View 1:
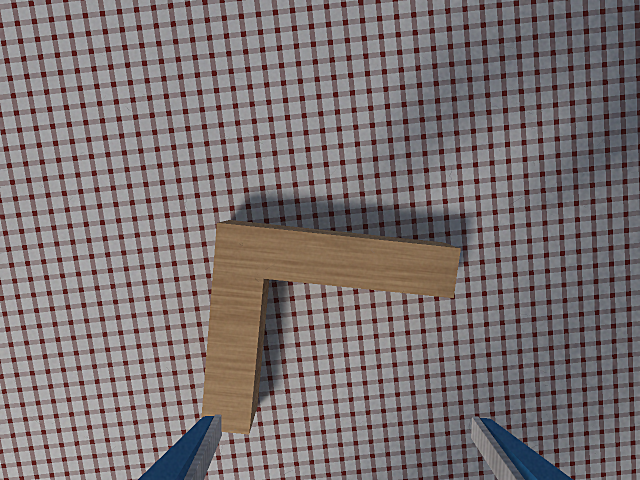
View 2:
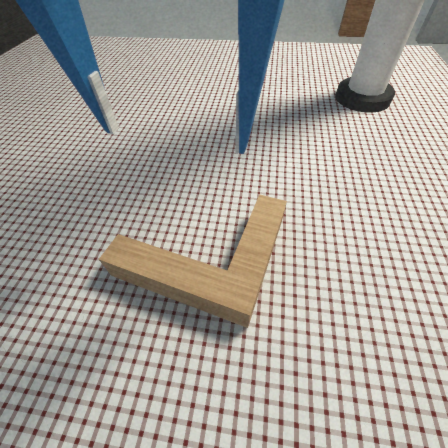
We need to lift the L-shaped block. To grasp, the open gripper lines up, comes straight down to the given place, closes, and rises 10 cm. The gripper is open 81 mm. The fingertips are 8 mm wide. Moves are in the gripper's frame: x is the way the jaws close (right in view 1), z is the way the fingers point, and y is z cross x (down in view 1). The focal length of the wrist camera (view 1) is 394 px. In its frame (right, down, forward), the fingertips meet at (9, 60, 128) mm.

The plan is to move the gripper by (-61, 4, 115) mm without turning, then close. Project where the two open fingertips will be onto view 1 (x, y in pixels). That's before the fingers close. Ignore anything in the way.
(168, 323) and (300, 324)

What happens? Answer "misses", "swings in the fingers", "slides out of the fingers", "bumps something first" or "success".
success

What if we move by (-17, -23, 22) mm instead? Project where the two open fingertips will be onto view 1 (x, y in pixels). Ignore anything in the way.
(189, 333) and (405, 335)

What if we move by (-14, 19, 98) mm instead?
(239, 359) and (379, 360)

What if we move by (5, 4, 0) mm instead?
(236, 437) and (484, 439)

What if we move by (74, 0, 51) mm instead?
(411, 362) and (588, 363)
